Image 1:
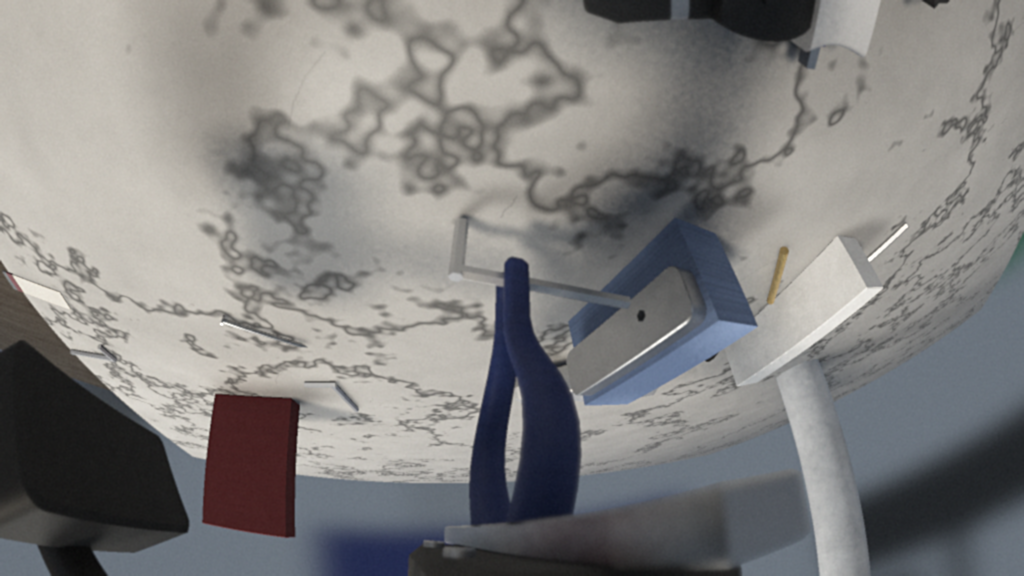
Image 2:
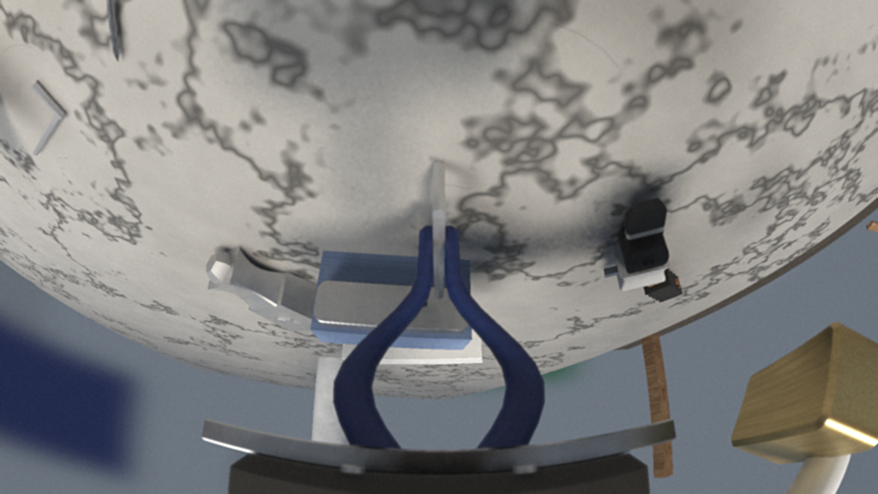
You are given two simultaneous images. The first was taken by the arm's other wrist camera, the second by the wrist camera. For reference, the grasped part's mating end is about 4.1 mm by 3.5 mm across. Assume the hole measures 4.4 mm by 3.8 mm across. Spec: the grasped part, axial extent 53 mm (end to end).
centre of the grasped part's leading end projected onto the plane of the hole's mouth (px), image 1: (652, 307)
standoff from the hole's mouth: 10.3 mm
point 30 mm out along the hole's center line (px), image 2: (429, 274)
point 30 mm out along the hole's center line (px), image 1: (563, 304)
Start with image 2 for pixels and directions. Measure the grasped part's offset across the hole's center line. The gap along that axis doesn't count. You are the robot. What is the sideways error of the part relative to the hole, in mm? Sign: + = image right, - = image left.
+5.5 mm
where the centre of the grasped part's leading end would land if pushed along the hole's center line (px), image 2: (436, 303)
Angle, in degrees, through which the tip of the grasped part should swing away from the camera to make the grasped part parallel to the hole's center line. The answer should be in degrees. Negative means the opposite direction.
4.9
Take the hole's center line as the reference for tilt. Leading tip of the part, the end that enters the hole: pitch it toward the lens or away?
Away
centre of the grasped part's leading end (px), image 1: (628, 303)
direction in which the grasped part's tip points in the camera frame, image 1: [0.96, 0.17, 0.24]
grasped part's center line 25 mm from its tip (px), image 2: (439, 261)
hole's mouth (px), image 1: (641, 315)
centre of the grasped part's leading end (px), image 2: (439, 295)
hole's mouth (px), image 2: (423, 303)
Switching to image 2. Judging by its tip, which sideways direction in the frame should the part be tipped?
Left
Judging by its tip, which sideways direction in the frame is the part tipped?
Right
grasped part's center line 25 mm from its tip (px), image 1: (550, 288)
